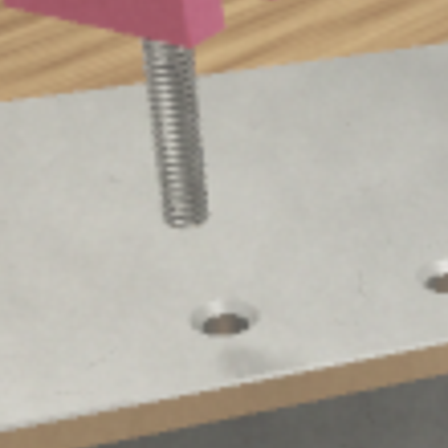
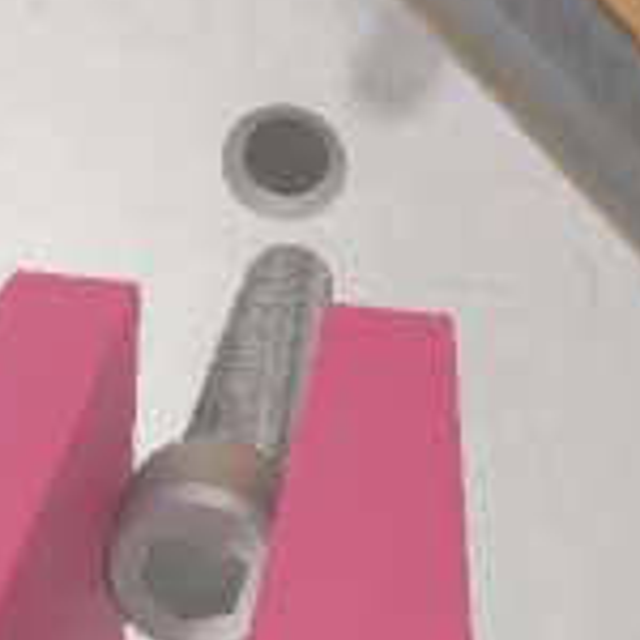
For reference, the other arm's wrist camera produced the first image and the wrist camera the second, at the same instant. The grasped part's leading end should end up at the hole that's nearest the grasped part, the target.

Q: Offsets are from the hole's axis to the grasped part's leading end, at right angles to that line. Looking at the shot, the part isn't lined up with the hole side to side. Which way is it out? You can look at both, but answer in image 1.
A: Left
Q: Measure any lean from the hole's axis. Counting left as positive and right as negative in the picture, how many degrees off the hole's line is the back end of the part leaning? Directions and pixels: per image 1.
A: -2°
